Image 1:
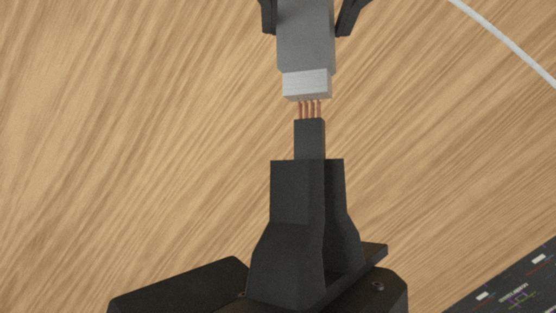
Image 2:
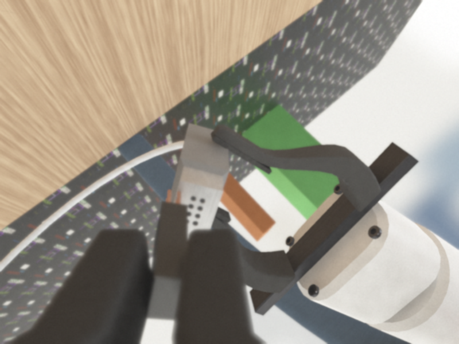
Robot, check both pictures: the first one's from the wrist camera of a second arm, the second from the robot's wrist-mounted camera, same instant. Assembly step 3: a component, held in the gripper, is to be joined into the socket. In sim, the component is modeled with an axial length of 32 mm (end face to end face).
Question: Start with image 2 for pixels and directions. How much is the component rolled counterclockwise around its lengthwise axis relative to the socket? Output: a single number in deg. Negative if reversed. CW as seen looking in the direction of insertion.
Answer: 2

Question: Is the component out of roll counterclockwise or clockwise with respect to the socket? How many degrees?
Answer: 2° counterclockwise

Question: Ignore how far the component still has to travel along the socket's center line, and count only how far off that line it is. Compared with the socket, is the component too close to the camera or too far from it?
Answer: Too close

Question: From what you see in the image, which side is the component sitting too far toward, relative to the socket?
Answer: The left

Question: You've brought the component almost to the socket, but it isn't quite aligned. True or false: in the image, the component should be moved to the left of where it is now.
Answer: False

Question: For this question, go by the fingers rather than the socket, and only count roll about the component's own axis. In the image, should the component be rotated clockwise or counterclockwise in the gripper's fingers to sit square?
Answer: counterclockwise

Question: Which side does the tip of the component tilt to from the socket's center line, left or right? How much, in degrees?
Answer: 5° left
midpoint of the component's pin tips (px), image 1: (309, 101)
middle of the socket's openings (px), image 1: (308, 97)
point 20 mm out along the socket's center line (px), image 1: (309, 150)
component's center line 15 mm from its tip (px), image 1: (309, 138)
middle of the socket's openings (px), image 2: (194, 211)
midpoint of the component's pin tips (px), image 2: (171, 203)
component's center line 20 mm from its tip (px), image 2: (168, 256)
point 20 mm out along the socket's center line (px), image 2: (188, 262)
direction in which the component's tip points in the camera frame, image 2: [-0.12, -0.48, 0.87]
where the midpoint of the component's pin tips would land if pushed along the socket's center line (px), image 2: (172, 203)
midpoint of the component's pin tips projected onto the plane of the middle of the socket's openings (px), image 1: (309, 100)

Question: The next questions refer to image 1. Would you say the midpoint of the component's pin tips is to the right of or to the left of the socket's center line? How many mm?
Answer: 0.4 mm right
